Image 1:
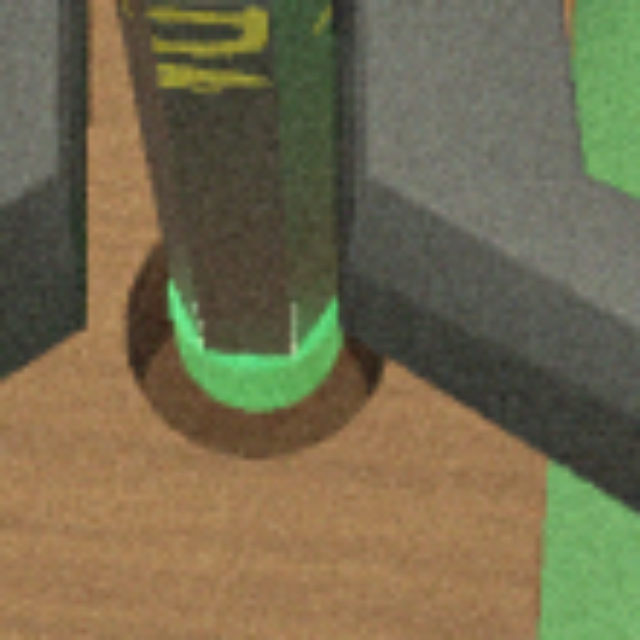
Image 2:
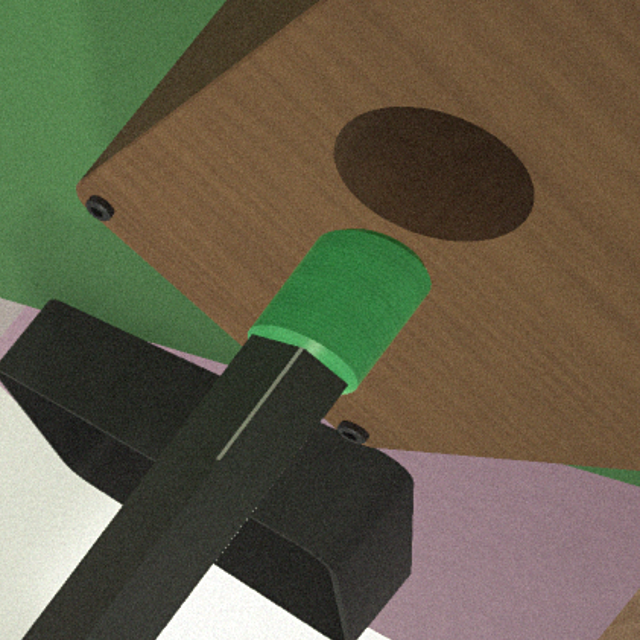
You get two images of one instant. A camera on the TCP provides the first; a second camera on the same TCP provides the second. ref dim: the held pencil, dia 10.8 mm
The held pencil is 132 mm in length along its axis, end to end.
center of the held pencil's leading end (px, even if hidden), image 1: (260, 333)
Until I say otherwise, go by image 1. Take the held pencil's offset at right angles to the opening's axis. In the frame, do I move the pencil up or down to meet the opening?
up
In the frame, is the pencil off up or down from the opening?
down
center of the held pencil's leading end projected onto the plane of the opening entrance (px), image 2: (451, 166)
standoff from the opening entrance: 11.3 mm
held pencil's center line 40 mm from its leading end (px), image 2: (125, 591)
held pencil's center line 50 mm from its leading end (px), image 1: (237, 95)
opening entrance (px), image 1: (258, 326)
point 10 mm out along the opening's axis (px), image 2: (362, 255)
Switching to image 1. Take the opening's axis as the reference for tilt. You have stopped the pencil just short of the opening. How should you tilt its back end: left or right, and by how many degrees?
Right, 2°
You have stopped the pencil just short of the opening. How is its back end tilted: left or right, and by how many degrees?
Left, 2°
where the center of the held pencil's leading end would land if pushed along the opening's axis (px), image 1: (257, 372)
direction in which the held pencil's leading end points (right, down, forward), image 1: [-0.05, 0.32, 0.94]
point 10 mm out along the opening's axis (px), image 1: (260, 290)
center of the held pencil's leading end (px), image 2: (376, 258)
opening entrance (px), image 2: (426, 177)
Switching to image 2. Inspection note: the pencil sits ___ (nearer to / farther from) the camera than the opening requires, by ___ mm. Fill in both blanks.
Nearer to, 3.1 mm
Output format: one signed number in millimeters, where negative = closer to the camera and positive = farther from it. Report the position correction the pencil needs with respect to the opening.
3.1
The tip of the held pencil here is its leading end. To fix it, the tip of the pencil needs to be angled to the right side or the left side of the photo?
It needs to be angled to the right side.
